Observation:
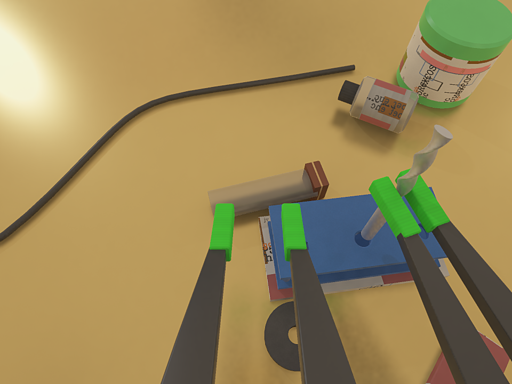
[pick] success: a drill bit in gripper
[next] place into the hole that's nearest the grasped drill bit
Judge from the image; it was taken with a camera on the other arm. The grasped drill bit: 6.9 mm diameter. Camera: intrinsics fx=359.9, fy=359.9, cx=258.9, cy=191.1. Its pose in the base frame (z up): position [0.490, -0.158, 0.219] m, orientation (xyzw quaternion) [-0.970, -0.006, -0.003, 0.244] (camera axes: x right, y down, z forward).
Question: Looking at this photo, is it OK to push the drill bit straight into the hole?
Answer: Yes. It's lined up and straight, so push it straight in.
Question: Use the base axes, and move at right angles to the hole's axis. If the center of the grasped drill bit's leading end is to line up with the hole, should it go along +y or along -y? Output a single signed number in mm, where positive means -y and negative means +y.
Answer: -0.6
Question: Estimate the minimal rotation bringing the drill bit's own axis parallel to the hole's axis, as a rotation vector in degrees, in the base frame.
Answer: [0, 0, 0]
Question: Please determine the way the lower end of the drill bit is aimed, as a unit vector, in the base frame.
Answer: [0.00, 0.00, -1.00]
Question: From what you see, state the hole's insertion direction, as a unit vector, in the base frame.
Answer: [0.00, 0.00, -1.00]
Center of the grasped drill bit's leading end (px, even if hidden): x=367, y=234
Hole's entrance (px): x=363, y=238
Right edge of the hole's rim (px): x=371, y=238
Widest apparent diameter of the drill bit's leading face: 11 px
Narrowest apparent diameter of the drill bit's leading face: 9 px
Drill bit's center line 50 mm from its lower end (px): x=400, y=190
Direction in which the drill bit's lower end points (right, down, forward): [-0.01, 0.47, 0.88]
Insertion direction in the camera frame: [-0.01, 0.47, 0.88]
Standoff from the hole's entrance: 7.8 mm
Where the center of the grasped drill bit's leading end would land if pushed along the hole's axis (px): x=363, y=239
